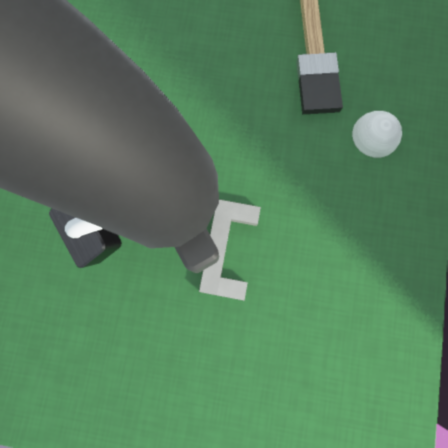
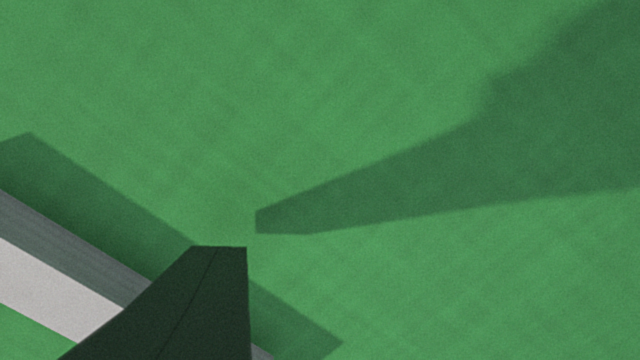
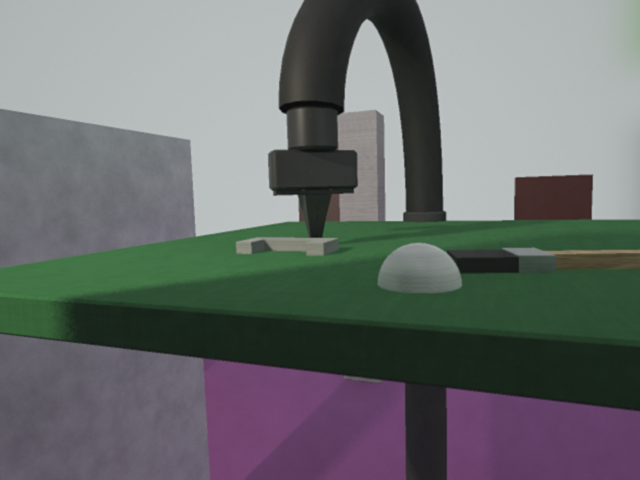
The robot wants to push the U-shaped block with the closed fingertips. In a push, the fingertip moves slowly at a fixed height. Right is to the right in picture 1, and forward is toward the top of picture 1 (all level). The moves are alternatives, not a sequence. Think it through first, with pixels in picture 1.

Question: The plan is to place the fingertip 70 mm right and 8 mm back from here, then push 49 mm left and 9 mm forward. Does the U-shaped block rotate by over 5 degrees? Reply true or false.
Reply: Center of mass: (225, 248)
Path: (250, 236) to (205, 228)
Looking along the push, its line passes 18 mm right of the center of mass.
Pushing on the right turns it counterclockwise.
Answer: true

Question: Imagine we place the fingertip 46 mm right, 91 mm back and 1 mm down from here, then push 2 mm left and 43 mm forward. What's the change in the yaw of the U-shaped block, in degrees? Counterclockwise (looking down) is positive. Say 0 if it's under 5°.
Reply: Center of mass: (225, 248)
Path: (228, 312) to (226, 271)
The line of the push goes through the center of mass.
That leaves almost no lever to turn it.
Answer: 0
